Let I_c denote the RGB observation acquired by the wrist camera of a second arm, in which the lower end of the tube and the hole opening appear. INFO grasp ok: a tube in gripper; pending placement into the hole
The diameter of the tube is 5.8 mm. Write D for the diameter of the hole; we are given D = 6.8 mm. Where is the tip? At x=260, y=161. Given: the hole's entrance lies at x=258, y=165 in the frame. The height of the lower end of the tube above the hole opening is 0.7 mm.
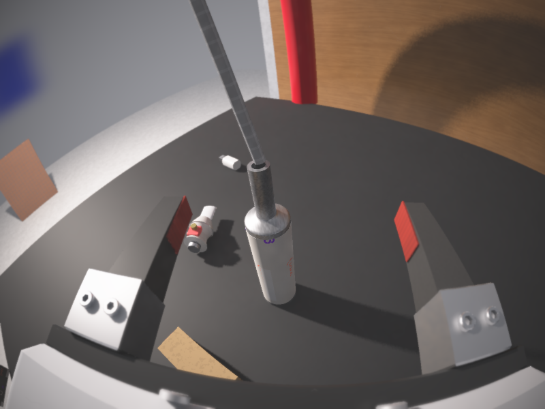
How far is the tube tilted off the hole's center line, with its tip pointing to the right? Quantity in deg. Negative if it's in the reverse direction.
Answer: 10

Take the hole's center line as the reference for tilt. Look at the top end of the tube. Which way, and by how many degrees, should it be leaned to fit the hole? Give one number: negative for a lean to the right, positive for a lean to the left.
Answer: -10°

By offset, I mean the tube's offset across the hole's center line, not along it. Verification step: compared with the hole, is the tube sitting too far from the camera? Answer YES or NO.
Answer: YES

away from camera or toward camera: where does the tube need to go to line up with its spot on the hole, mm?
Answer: toward camera, 2 mm

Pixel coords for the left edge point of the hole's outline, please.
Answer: x=251, y=166

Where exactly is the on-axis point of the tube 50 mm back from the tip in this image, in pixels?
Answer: x=221, y=61

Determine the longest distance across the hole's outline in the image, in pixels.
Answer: 14 px

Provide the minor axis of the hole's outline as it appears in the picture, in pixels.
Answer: 8 px

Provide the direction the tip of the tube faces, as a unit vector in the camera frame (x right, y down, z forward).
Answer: [0.29, 0.70, 0.65]

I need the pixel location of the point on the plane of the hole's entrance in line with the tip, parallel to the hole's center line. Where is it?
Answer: x=260, y=162

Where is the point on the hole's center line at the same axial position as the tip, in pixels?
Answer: x=258, y=163
